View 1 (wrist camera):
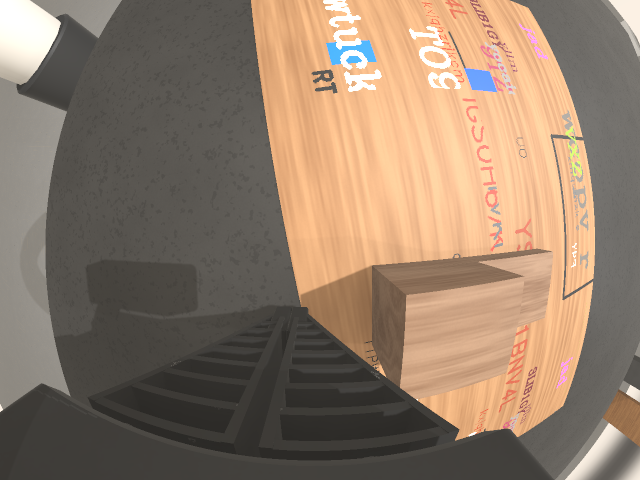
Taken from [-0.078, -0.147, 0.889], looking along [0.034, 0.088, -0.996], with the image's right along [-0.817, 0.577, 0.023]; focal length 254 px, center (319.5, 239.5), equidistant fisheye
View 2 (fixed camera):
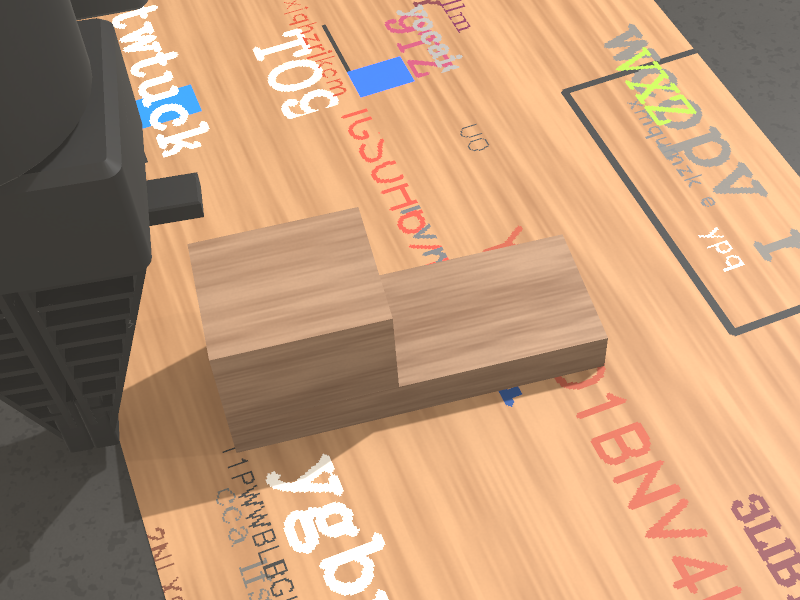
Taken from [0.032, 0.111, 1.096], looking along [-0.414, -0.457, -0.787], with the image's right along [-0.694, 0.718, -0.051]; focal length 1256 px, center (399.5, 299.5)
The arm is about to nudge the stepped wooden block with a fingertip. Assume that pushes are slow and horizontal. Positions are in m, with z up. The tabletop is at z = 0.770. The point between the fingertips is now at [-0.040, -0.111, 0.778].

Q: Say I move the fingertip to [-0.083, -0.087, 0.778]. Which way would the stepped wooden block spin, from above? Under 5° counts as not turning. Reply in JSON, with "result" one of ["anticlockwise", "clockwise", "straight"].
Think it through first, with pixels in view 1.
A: The push goes from [292, 325] to [395, 313].
In view 1, it goes mostly right.
The center of mass is at [464, 309]. Projected to the push's height, it's at [452, 302].
The push's line passes through the center of mass.
Pushing right, through the center of mass, slides it with almost no turn.
Answer: {"result": "straight"}
